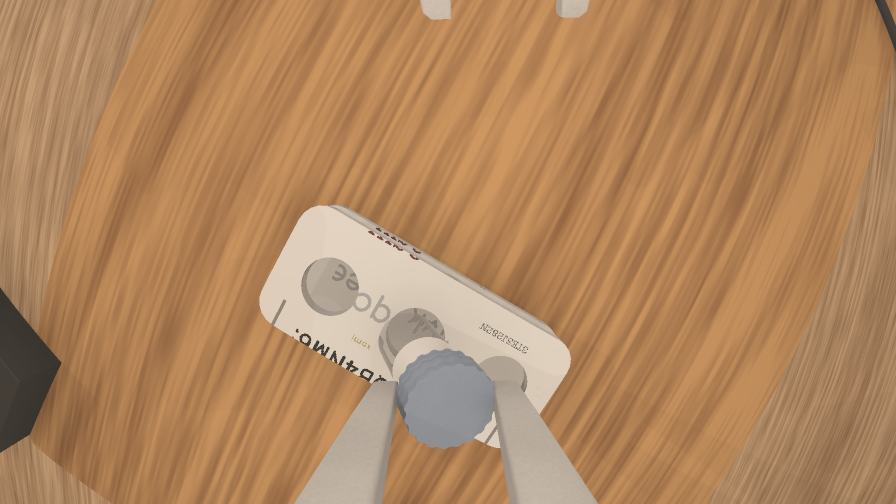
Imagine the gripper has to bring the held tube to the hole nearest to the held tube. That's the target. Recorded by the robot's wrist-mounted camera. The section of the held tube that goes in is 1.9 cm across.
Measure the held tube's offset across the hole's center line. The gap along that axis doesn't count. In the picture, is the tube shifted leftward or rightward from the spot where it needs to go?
It's shifted leftward.
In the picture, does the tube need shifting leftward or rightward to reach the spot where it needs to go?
It needs shifting rightward.
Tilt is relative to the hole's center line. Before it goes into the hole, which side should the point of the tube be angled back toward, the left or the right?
It should be angled back toward the right.
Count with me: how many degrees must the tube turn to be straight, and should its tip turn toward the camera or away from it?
3 degrees, away from the camera.
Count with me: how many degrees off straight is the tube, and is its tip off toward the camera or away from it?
3 degrees, toward the camera.
